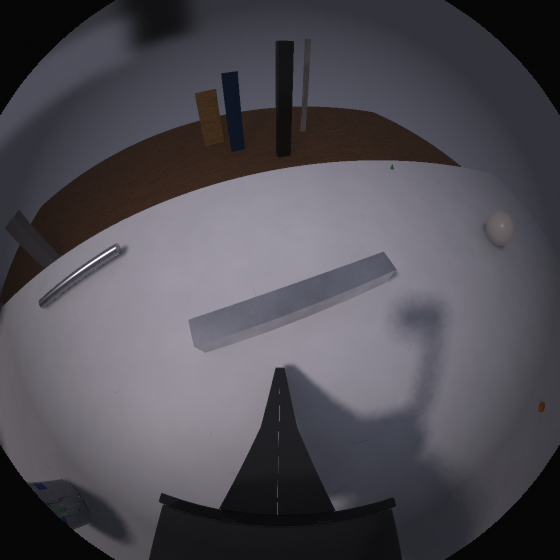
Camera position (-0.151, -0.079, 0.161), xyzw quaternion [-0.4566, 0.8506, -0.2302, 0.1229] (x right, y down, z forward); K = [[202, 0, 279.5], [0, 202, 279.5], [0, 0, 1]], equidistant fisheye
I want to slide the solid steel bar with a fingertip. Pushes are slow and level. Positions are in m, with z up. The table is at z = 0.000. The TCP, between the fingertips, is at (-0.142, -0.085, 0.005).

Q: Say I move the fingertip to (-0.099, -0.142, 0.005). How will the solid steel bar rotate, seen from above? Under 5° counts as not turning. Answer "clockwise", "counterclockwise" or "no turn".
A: no turn
